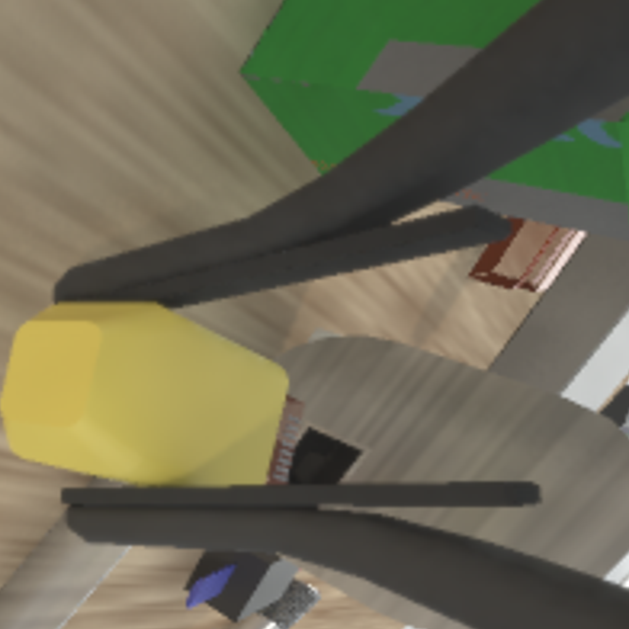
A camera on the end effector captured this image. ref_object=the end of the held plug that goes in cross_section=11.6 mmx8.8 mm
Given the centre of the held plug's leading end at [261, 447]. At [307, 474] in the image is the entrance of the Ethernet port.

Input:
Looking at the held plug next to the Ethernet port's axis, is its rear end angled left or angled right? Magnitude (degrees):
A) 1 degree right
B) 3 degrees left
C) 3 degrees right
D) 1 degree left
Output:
B
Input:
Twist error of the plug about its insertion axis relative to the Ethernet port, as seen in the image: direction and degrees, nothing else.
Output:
counterclockwise 21°
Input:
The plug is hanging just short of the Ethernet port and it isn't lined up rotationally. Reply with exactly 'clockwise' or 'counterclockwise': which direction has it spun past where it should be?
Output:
counterclockwise
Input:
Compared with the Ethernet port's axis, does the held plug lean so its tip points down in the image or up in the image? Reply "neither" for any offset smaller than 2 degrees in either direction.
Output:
Down
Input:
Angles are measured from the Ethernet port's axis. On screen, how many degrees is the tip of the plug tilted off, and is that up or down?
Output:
3°, down
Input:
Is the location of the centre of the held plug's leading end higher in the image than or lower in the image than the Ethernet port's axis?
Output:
Higher
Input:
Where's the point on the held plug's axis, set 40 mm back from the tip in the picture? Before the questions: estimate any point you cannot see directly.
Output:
[84, 385]
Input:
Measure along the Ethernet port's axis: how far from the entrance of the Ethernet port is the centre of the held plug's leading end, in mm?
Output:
Unclear when looking along the axis: roughly 17 to 32 mm. A side view would help.
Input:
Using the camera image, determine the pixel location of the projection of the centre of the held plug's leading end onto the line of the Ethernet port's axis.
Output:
[246, 459]
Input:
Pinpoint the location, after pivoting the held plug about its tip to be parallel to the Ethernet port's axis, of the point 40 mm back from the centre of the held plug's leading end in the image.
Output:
[106, 403]
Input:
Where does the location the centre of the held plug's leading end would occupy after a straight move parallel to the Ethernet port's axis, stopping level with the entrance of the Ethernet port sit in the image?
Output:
[321, 463]
